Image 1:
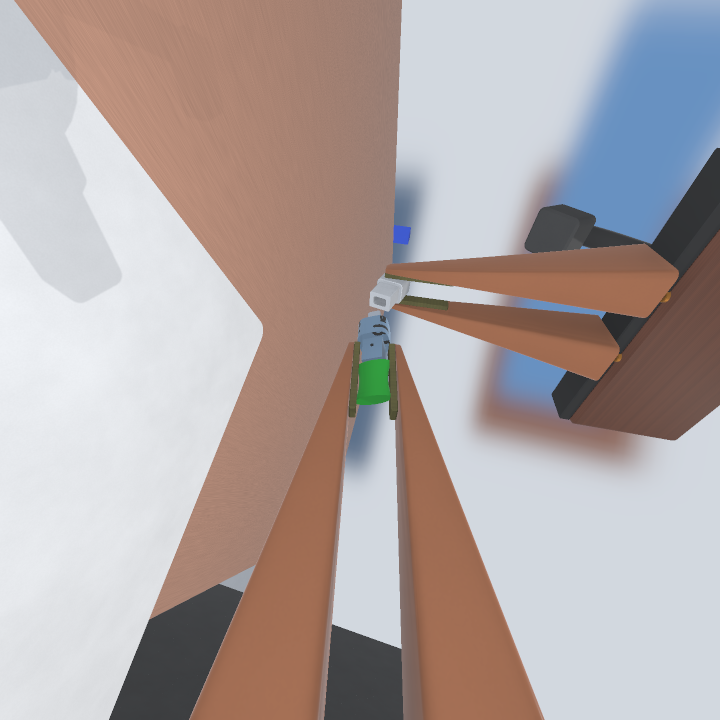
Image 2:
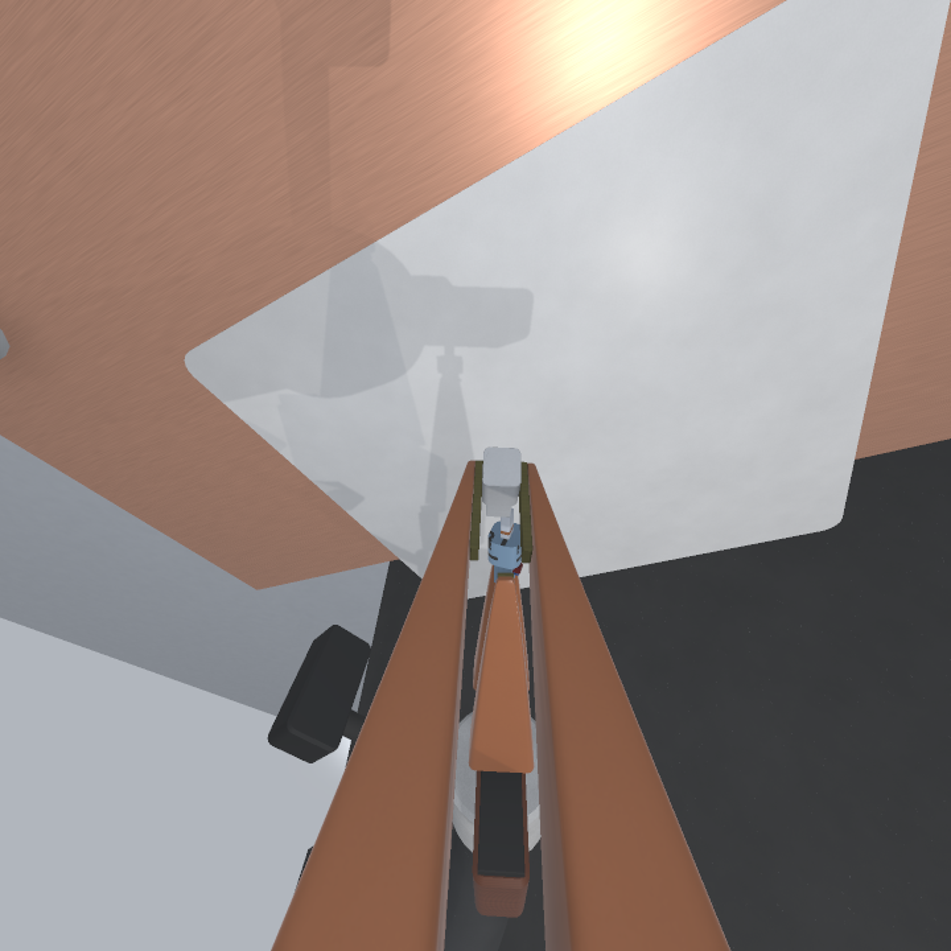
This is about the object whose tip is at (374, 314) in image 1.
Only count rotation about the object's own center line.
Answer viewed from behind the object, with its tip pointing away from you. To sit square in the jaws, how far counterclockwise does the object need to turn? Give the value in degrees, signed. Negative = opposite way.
-18.1
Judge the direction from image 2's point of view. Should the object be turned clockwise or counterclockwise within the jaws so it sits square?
counterclockwise
